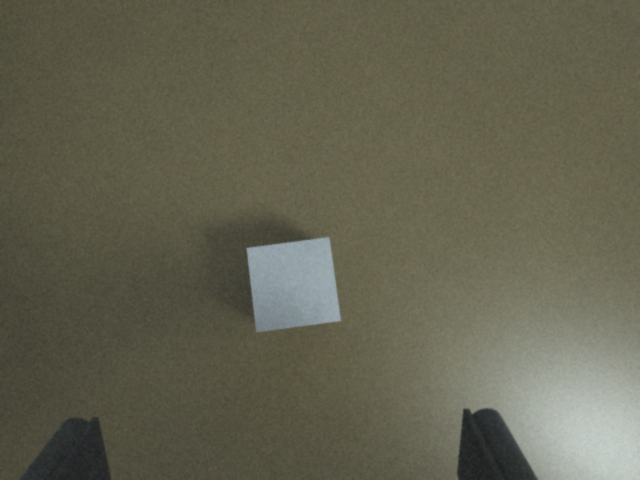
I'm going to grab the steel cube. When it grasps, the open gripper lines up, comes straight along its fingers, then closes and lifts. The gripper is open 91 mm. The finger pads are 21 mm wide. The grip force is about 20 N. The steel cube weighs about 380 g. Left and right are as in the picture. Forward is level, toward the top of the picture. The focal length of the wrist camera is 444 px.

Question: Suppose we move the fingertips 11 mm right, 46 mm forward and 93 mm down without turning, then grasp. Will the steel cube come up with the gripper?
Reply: Yes.
